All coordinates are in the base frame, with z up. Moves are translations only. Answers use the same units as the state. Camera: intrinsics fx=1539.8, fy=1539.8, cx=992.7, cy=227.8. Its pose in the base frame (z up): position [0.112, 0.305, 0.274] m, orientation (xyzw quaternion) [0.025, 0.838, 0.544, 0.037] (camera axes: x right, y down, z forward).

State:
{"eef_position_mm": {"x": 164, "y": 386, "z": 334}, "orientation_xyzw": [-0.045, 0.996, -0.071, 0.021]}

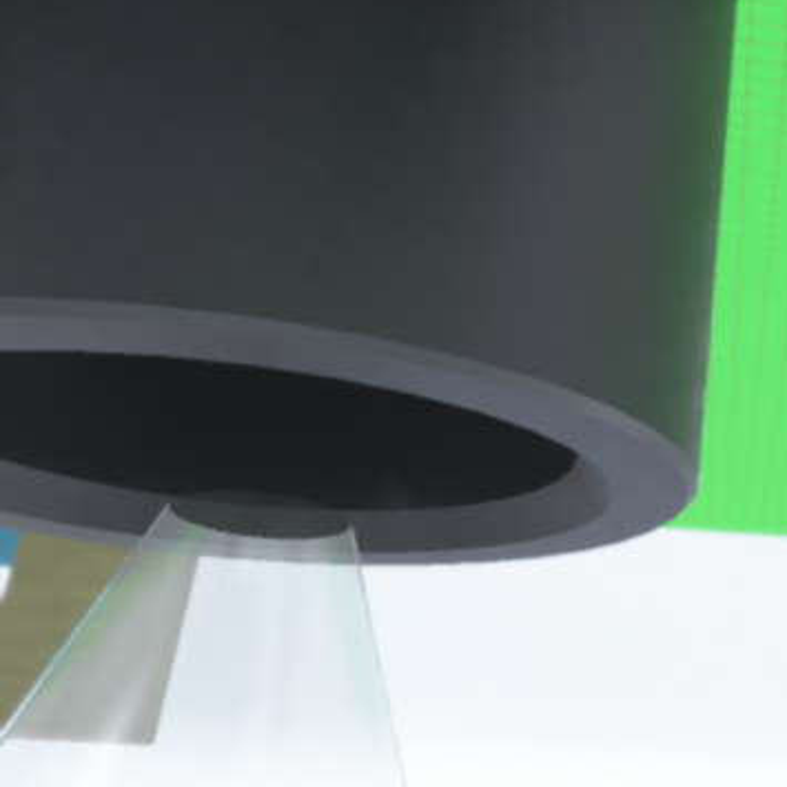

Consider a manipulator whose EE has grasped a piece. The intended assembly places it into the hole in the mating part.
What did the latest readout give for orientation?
[-0.045, 0.996, -0.071, 0.021]
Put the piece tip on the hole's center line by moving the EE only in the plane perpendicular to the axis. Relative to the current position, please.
{"x": 3, "y": 4, "z": 0}
